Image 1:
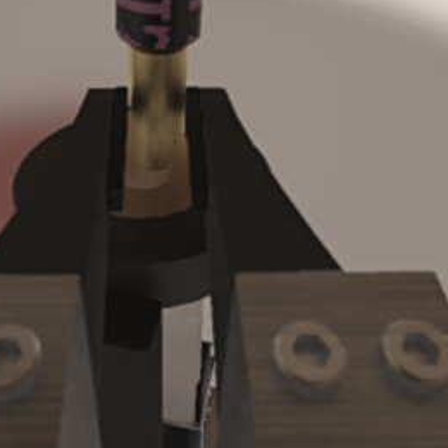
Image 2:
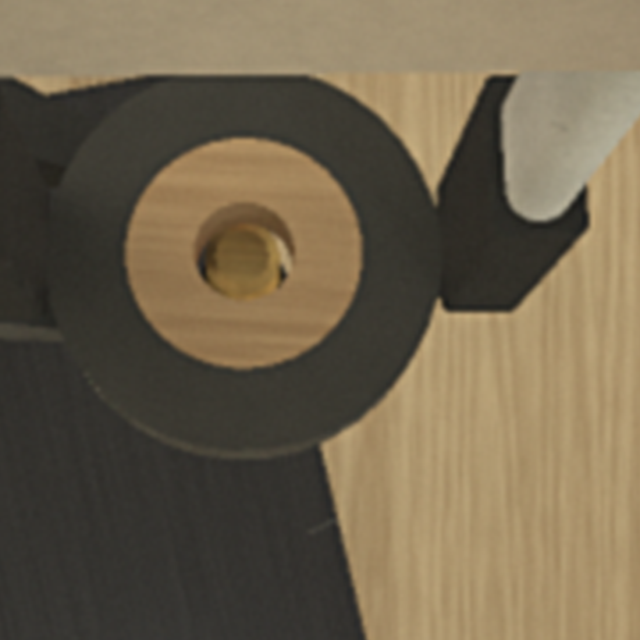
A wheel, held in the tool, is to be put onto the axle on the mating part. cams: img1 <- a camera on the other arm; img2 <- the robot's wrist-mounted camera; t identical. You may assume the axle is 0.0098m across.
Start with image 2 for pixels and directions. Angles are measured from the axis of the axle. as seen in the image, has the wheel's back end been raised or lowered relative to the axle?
it's been raised.

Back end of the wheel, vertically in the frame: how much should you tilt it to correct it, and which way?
1.9°, down

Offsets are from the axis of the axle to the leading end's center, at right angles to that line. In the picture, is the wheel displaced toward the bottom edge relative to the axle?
Yes

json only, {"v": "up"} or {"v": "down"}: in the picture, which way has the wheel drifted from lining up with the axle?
{"v": "down"}
